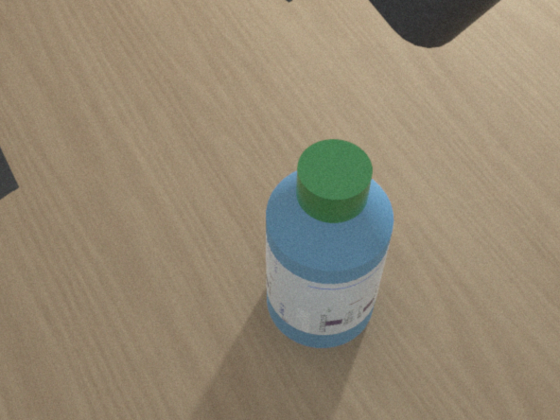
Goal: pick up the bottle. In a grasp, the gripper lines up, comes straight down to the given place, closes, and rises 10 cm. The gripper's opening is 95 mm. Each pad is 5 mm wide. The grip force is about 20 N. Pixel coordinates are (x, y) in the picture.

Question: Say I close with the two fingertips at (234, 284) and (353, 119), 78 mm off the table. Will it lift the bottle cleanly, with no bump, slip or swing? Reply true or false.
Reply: false
